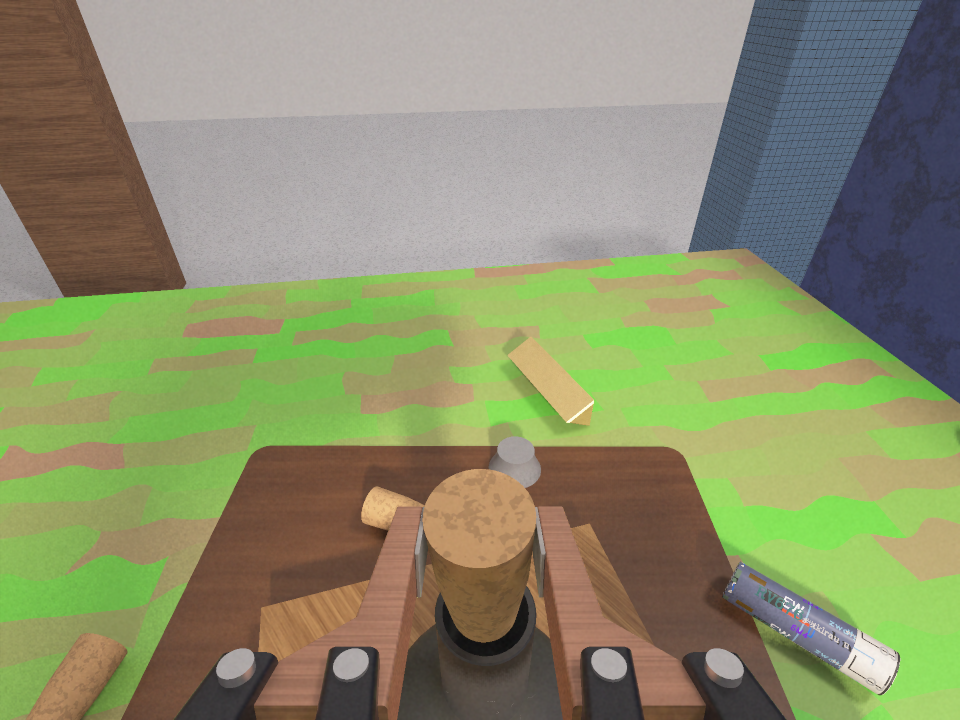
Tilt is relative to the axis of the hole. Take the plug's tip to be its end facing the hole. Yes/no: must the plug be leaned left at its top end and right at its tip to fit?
no
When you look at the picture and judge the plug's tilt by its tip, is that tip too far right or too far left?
The tip is too far right.
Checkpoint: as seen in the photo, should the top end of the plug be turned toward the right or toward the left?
right
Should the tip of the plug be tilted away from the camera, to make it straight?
No
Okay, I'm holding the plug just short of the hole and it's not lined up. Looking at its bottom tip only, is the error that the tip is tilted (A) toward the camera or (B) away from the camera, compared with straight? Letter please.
B
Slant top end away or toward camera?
away
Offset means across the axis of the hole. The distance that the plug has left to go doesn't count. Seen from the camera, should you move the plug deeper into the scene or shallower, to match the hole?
Deeper
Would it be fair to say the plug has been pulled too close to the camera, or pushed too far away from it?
pulled
